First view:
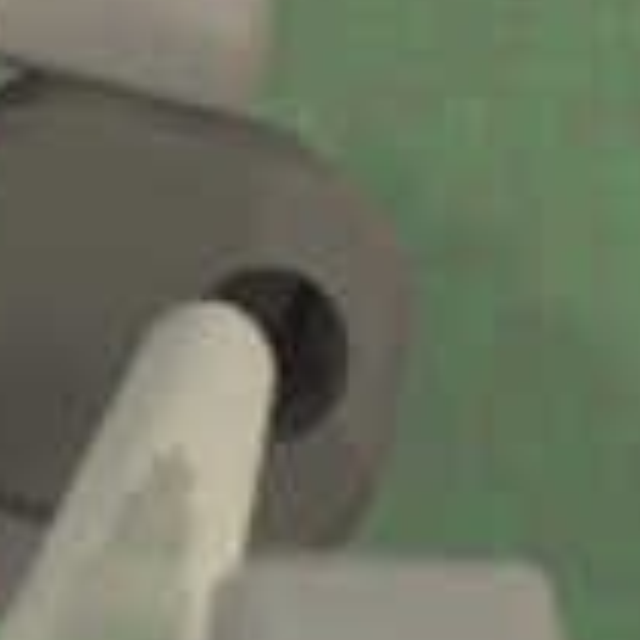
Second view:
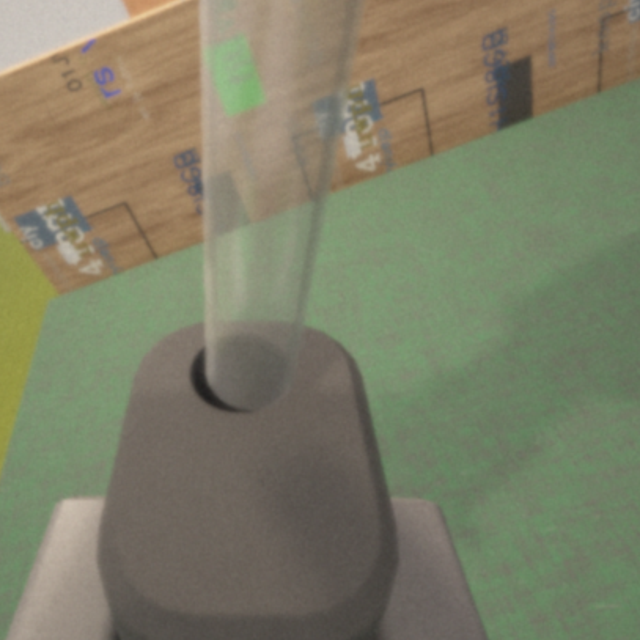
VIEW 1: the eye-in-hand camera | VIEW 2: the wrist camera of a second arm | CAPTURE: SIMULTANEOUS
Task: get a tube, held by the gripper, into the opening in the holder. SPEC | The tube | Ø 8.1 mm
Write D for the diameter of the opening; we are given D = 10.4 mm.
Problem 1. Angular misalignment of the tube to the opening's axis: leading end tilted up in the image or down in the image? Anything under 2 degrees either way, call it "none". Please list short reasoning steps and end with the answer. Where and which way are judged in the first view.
Leading end at (205, 373)
30 mm back along its center line: (156, 520)
If it were straight, that would be at (250, 516)
The difference has a component of 5.0 px down in the image
At about 24.04 px/mm, that's 5.0 / 24.04 = 0.2 mm
Its rear end leans asin(0.2 / 30) = 0° that way
Final answer: none
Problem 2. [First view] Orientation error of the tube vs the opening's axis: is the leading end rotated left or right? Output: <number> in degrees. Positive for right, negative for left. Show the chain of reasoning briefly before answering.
Leading end at (205, 373)
30 mm back along its center line: (156, 520)
If it were straight, that would be at (250, 516)
The difference has a component of 93.8 px left
At about 21.96 px/mm, that's 93.8 / 21.96 = 4.3 mm
Its rear end leans asin(4.3 / 30) = 8° that way, so its leading end points right
Final answer: 8
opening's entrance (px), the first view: (267, 354)
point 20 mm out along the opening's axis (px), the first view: (304, 433)
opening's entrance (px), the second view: (239, 370)
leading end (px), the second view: (250, 369)
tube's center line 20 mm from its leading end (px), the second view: (264, 202)
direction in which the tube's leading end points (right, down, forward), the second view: [-0.04, 0.75, 0.66]
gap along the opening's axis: 4.8 mm
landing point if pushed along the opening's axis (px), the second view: (250, 402)
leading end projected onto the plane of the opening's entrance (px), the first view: (200, 356)
